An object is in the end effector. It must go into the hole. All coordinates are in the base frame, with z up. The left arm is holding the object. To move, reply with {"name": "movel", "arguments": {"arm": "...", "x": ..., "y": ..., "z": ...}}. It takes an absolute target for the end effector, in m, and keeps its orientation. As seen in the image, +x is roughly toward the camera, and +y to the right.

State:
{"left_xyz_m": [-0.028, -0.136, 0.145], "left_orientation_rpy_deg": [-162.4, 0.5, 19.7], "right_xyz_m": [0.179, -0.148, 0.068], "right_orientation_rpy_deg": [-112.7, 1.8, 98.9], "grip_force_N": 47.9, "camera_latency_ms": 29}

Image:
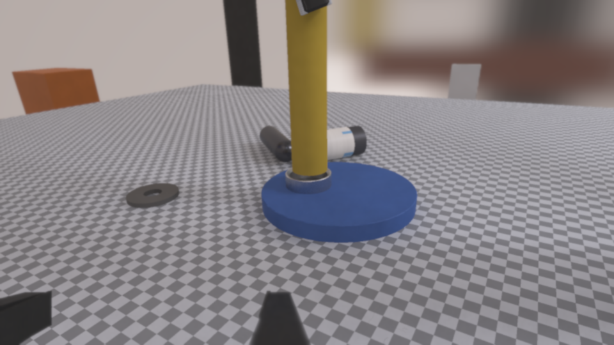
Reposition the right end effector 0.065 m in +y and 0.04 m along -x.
{"name": "movel", "arguments": {"arm": "right", "x": 0.139, "y": -0.083, "z": 0.068}}
